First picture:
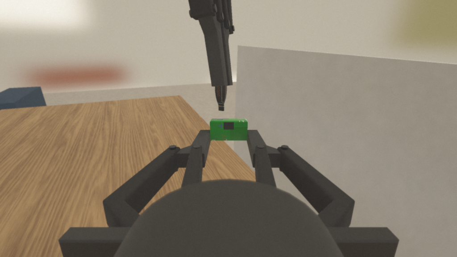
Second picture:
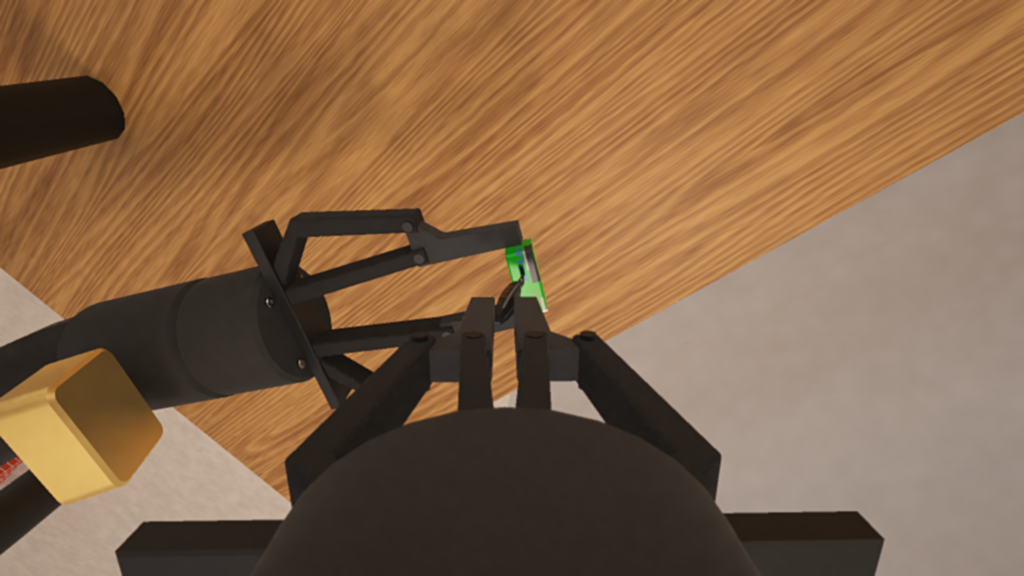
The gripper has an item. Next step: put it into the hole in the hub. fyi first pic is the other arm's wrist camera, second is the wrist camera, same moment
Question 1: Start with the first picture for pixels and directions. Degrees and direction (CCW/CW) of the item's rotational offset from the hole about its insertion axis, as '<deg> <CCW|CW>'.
15 CW

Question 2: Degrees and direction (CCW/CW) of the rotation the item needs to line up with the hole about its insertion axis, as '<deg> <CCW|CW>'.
15 CCW

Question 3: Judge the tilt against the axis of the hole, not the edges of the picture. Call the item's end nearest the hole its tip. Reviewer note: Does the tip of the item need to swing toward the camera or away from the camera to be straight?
The tip needs to swing 19° toward the camera.

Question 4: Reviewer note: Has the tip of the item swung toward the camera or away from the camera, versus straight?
The tip has swung 19° away from the camera.

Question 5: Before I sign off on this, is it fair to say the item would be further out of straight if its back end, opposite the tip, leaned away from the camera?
No

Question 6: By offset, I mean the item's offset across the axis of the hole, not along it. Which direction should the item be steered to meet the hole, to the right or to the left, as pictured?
It should be steered to the left.
